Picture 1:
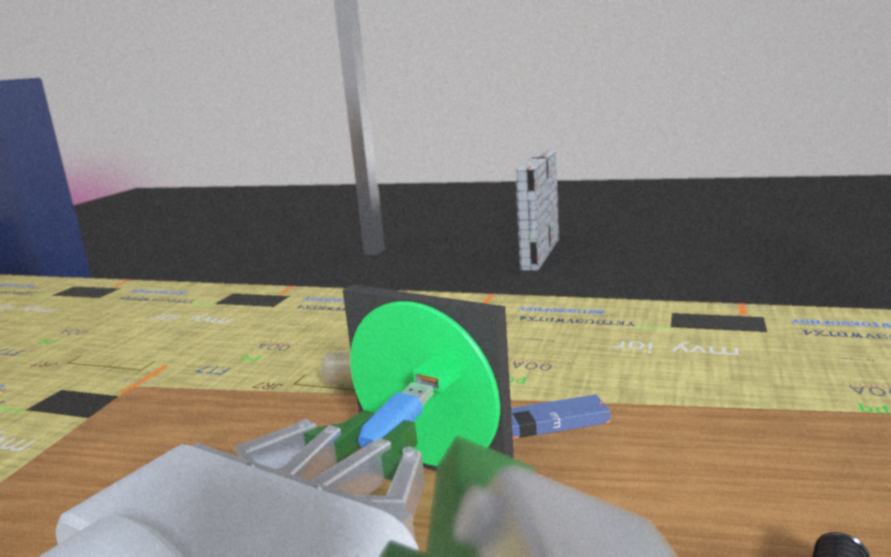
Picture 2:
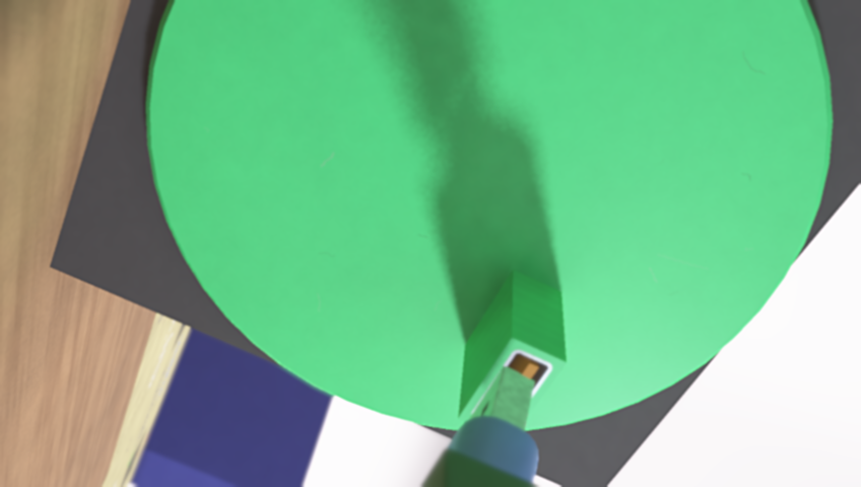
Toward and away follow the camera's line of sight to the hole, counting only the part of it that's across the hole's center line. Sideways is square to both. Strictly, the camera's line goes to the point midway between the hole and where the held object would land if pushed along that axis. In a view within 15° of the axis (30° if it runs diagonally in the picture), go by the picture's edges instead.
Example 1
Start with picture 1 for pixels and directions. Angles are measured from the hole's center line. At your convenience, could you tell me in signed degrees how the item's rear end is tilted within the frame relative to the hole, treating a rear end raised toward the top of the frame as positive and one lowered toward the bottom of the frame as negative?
-6.8°

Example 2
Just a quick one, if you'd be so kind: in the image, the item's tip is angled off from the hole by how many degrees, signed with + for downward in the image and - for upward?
-6.8°

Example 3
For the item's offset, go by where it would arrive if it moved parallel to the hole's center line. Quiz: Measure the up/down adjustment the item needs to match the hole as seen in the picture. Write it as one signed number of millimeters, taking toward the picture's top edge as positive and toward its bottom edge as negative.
+1.3 mm

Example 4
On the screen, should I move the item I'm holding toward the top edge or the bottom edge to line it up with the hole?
top

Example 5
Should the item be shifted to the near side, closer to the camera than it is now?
Yes
